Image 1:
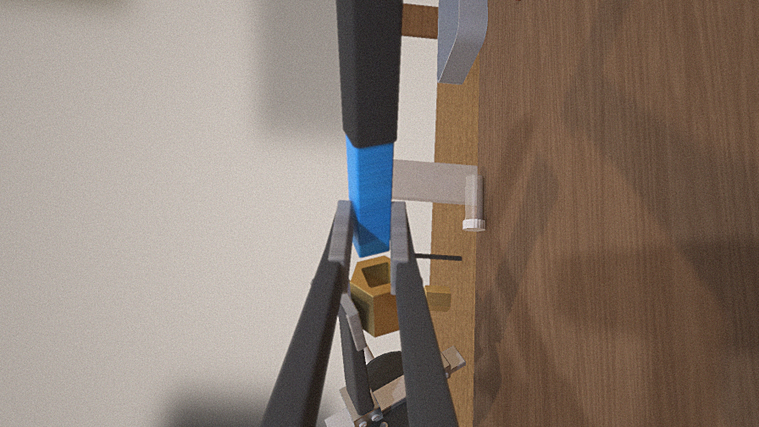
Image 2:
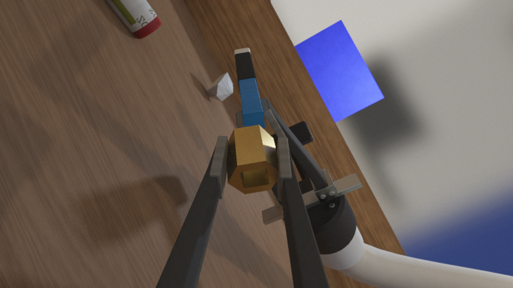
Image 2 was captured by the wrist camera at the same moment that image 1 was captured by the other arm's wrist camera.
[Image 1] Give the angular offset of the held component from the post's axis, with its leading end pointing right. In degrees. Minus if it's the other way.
-1.7

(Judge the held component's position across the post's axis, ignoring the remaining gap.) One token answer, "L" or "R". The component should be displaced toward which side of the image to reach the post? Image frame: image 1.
L

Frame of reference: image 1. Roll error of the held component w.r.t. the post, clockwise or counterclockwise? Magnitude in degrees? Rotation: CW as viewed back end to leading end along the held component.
0.1 degrees counterclockwise

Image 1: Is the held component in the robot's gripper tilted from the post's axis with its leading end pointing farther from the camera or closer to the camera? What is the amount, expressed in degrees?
5.8 degrees farther

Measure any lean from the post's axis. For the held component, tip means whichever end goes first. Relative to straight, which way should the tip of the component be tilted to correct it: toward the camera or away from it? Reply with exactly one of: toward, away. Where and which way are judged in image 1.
toward

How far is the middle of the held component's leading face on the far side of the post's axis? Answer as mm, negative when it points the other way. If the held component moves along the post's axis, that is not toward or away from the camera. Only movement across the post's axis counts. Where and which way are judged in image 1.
2.7

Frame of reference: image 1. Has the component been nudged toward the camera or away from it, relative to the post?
Away from it
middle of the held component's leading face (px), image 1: (379, 274)
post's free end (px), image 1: (370, 243)
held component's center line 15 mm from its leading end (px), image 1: (379, 298)
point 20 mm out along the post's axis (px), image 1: (370, 276)
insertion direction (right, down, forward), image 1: [0.01, -0.76, -0.65]
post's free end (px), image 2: (254, 121)
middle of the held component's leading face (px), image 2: (249, 142)
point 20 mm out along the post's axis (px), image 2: (257, 140)
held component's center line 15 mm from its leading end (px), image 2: (252, 161)
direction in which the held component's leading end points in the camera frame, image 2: [-0.12, -0.69, 0.71]
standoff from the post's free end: 21.5 mm
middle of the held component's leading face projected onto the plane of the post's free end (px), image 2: (246, 120)
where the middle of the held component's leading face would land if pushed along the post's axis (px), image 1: (379, 239)
